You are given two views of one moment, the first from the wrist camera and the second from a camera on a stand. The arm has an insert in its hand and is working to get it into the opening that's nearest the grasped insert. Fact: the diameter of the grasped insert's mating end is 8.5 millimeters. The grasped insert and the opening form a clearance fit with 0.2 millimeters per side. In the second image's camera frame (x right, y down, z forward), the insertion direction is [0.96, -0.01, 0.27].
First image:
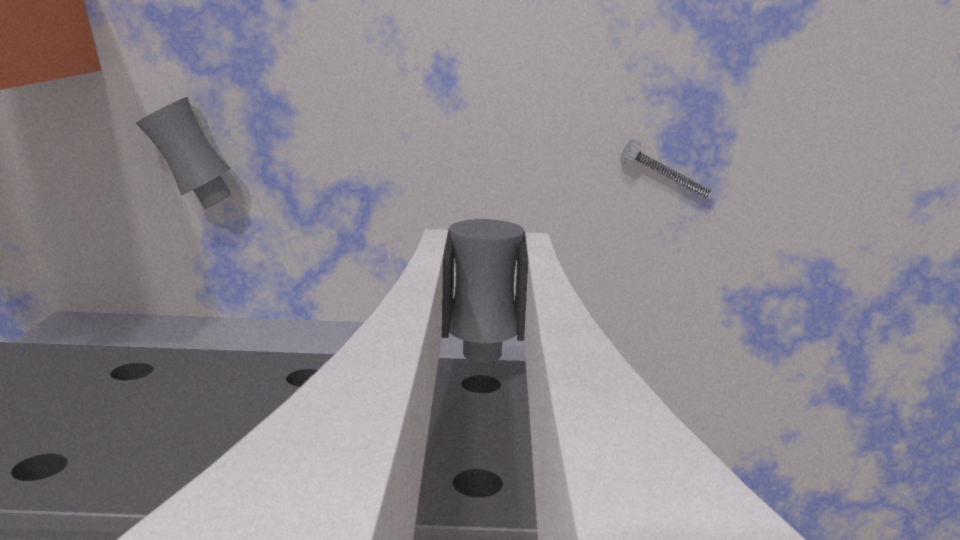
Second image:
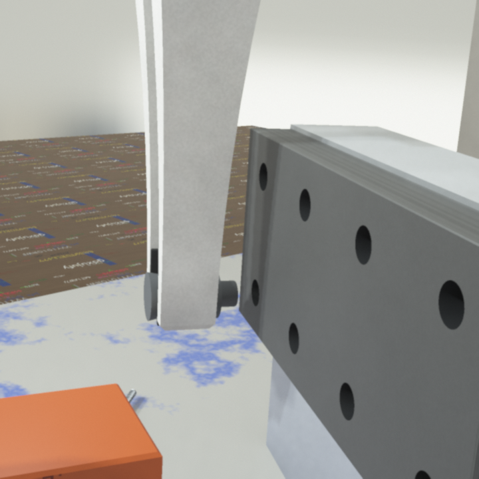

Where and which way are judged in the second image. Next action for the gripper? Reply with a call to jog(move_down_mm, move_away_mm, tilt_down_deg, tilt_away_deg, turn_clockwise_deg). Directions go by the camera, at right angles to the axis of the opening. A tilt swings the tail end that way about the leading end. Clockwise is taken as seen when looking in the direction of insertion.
jog(0.0, 0.0, 0, 0, 0)
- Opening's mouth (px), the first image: (481, 384)
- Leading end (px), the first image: (482, 355)
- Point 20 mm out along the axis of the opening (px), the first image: (484, 299)
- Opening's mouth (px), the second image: (255, 292)
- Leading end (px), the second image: (234, 293)
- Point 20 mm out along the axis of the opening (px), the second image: (195, 294)
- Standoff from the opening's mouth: 7.0 mm
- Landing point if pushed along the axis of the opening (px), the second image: (255, 292)
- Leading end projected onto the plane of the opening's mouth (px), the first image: (481, 384)
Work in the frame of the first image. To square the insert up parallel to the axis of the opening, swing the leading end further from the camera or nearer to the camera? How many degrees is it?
0°
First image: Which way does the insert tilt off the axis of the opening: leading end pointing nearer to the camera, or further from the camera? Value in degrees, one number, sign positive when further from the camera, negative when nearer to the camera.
0
